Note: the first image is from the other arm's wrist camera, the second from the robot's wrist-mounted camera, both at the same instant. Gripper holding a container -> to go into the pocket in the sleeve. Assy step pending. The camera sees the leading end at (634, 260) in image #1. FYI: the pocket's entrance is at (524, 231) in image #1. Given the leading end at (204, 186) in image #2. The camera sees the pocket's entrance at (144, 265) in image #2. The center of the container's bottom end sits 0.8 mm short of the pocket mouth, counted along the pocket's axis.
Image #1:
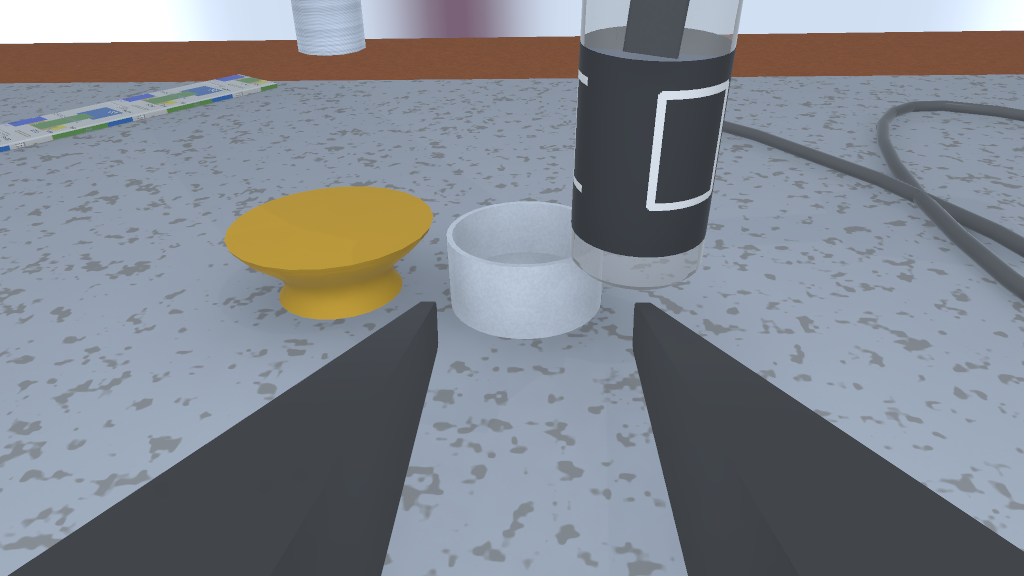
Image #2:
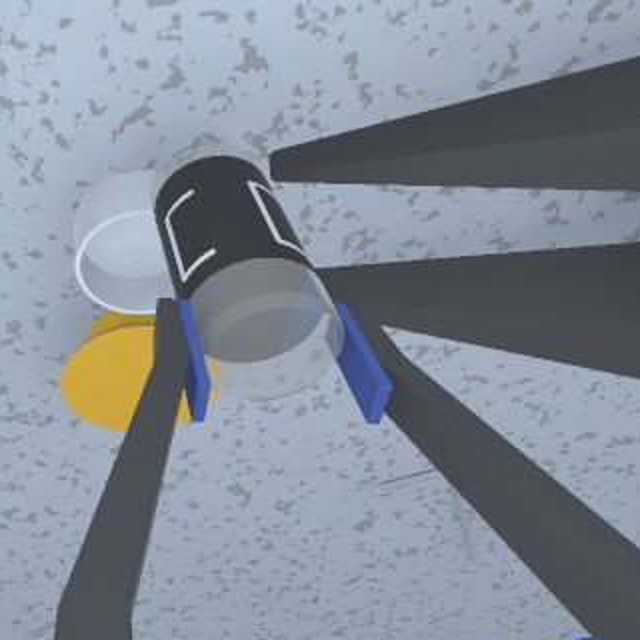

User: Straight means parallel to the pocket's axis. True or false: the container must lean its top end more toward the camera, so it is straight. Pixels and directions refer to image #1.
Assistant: False
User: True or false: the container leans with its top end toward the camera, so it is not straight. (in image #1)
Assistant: True
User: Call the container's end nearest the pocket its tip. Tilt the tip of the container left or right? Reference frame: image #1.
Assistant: Right
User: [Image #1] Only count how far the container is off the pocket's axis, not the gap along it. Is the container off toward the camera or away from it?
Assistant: toward
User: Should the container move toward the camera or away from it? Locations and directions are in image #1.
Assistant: away
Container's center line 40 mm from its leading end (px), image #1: (651, 88)
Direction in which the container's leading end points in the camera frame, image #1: [0.00, 0.85, 0.53]
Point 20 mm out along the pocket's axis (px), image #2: (151, 313)
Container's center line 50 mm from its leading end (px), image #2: (255, 315)
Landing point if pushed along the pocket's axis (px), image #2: (204, 184)
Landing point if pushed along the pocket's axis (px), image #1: (633, 263)
